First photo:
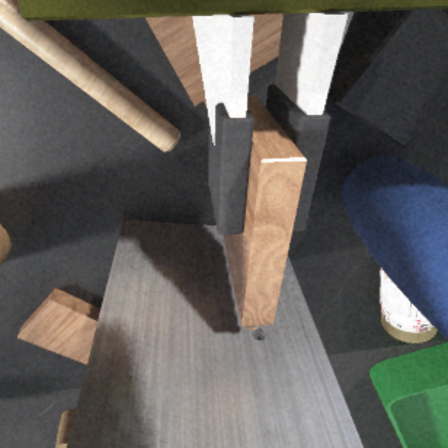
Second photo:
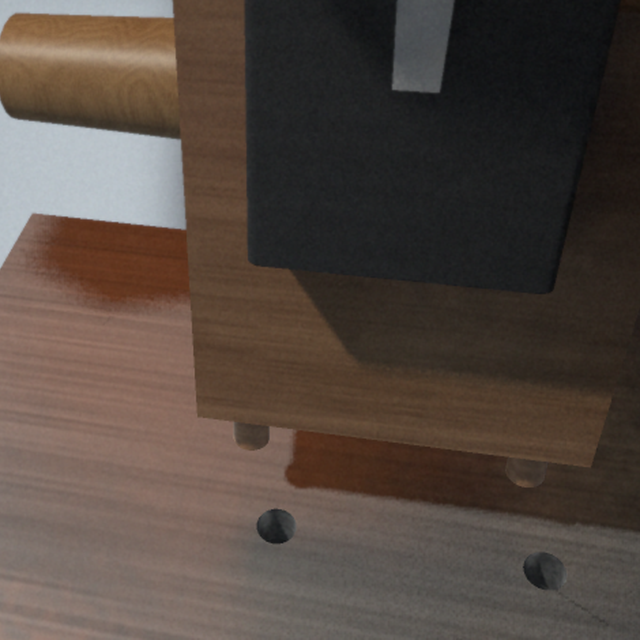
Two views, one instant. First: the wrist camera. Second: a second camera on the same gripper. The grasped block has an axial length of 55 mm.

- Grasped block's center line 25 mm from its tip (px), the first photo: (248, 226)
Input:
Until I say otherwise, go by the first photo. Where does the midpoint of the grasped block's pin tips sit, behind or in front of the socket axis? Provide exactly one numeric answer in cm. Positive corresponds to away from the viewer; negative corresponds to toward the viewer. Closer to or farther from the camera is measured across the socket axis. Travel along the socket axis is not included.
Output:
-0.55
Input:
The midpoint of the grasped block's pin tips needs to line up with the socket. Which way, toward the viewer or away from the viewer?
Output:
Away
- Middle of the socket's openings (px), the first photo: (250, 296)
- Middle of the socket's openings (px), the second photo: (407, 547)
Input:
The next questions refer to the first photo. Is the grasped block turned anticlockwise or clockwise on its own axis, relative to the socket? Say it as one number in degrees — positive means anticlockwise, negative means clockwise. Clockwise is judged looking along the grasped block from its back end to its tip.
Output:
+1.3
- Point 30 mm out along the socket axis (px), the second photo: (433, 381)
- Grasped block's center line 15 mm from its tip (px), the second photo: (395, 360)
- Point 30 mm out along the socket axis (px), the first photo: (270, 231)
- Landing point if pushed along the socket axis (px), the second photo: (379, 503)
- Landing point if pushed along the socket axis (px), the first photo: (236, 304)
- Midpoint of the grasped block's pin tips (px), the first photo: (241, 286)
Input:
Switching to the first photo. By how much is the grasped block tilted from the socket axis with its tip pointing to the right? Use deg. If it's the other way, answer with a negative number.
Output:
+6.4
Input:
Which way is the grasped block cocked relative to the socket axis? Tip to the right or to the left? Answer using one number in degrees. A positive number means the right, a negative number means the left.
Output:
+6.4
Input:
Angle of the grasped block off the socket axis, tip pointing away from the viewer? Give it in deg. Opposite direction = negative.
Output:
+2.5
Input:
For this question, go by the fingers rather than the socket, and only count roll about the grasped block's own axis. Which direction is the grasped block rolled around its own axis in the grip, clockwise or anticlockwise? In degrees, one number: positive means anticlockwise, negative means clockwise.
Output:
0.0
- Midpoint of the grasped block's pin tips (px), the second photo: (384, 458)
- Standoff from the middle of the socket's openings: 0.92 cm
